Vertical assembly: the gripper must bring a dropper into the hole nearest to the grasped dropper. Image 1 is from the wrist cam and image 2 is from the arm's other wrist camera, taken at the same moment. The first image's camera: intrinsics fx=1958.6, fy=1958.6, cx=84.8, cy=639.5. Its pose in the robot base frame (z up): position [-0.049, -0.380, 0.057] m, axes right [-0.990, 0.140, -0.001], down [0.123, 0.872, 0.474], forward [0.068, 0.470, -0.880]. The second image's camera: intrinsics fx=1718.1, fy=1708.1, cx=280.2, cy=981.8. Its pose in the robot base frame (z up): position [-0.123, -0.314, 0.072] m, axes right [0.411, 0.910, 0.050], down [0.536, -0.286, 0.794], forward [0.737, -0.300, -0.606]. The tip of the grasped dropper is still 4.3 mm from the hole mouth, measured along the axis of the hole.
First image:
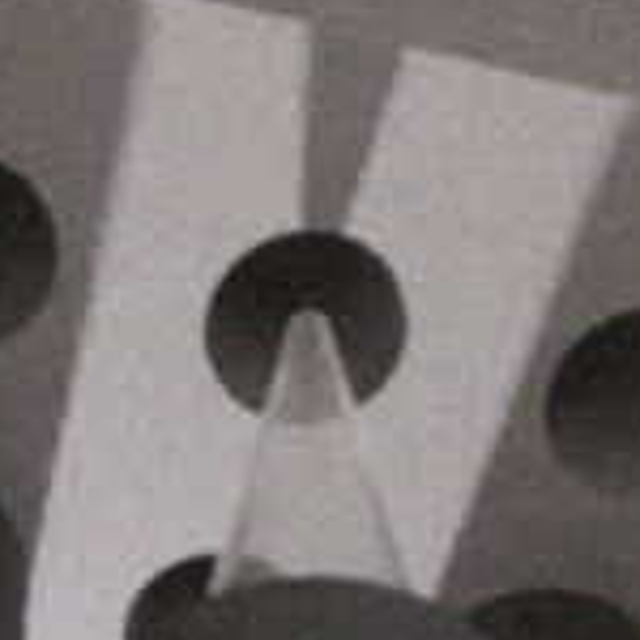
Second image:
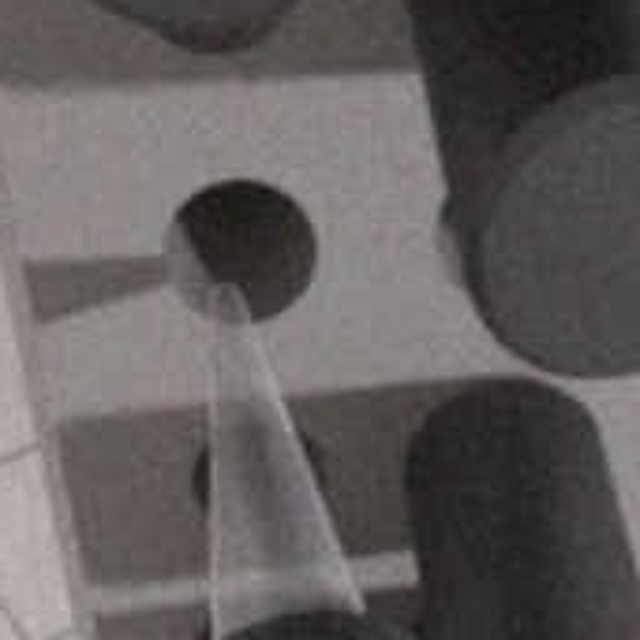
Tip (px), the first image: x=308, y=328
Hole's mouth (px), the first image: x=306, y=329
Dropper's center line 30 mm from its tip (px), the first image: x=310, y=601
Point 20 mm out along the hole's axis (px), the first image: x=345, y=465
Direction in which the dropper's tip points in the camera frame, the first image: [0.09, -0.53, 0.85]
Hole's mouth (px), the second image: x=240, y=254
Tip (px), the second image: x=223, y=294
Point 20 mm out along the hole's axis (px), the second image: x=250, y=407
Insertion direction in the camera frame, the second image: [-0.05, -0.79, 0.61]
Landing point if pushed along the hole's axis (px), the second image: x=222, y=264
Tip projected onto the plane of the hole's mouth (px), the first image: x=301, y=304
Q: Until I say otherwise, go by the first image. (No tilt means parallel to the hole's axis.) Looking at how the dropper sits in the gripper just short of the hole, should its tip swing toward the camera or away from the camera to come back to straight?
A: Its tip should swing 2° away from the camera.
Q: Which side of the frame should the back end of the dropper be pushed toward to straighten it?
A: Right
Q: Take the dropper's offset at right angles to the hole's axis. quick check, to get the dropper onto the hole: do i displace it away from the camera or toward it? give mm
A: away from the camera, 1.6 mm
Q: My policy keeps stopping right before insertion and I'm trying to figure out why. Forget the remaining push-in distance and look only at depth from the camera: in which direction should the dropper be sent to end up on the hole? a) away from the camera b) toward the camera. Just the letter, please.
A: a
